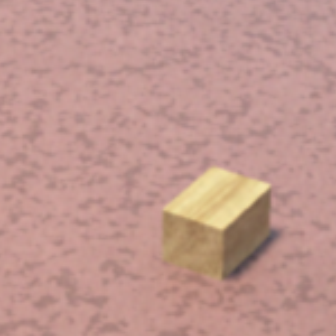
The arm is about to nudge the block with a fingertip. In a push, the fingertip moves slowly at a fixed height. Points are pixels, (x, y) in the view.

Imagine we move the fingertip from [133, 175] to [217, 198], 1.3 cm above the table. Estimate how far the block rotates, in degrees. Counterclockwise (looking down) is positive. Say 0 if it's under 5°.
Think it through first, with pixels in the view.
In the view, it goes mostly right.
The center of mass is at [217, 222].
The push's line passes above the center of mass.
Pushing right, above the center of mass, turns it clockwise.
Answer: -36
